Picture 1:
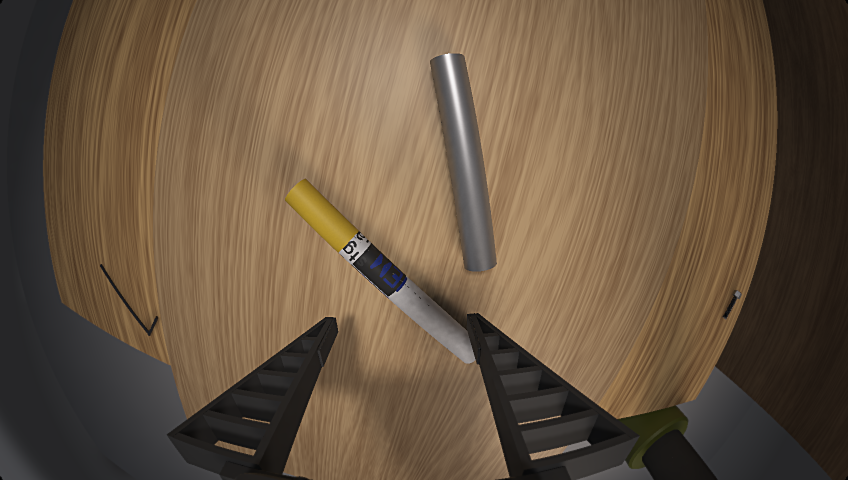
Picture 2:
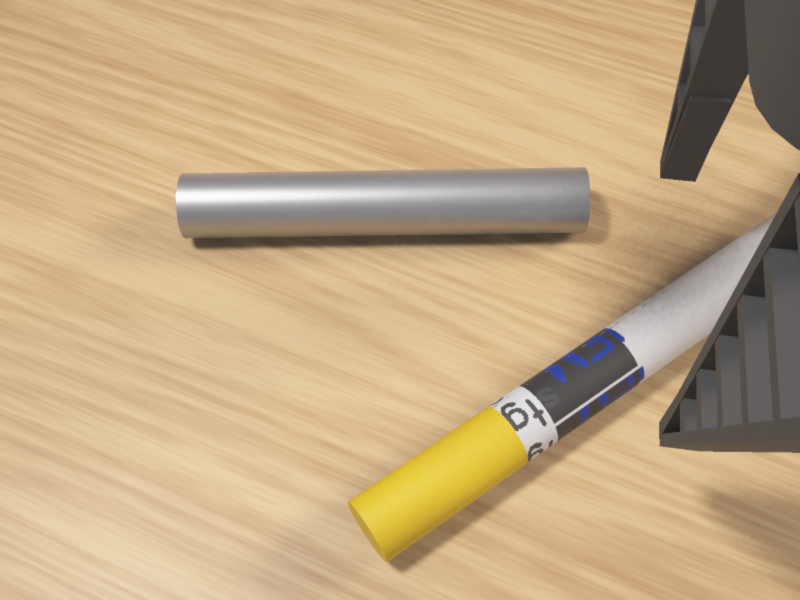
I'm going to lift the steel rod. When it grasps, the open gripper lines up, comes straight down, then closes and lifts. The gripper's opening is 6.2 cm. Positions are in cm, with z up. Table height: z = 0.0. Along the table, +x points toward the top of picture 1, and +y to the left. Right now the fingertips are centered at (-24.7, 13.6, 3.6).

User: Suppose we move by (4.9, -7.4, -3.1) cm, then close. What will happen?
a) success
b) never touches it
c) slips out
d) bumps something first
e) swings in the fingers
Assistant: d

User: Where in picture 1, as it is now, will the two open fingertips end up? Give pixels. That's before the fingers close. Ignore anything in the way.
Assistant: (484, 211) and (585, 210)

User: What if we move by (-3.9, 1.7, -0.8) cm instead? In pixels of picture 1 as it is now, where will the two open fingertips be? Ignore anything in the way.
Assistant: (320, 374) and (429, 375)

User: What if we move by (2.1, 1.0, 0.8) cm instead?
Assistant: (305, 291) and (448, 288)
